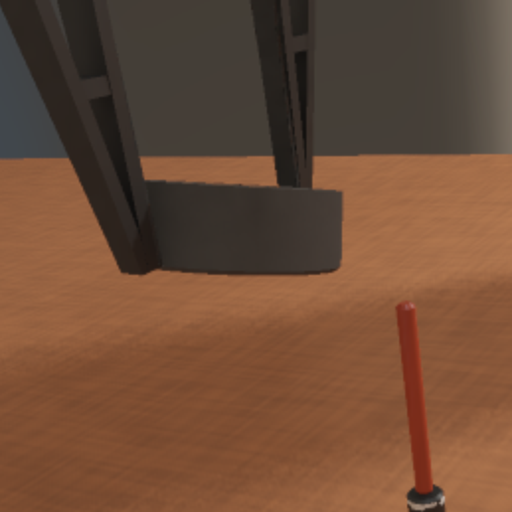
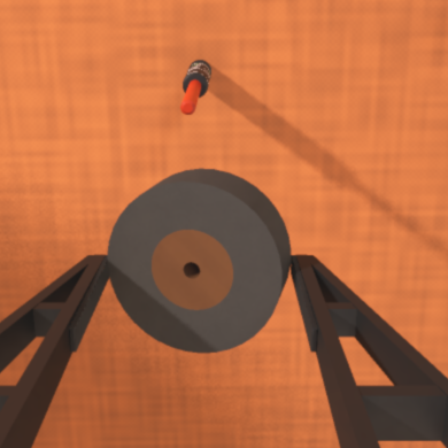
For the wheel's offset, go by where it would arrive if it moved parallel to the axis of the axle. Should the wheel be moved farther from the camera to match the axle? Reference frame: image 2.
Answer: No
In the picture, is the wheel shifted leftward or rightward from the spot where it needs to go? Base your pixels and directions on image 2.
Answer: It's shifted rightward.
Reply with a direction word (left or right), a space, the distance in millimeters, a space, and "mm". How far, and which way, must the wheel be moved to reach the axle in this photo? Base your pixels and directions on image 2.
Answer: left 9.5 mm
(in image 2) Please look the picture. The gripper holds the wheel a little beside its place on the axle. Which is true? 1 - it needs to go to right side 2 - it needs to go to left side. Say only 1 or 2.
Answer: 2
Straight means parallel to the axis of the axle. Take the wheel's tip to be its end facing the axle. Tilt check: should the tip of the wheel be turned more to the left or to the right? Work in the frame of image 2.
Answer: left
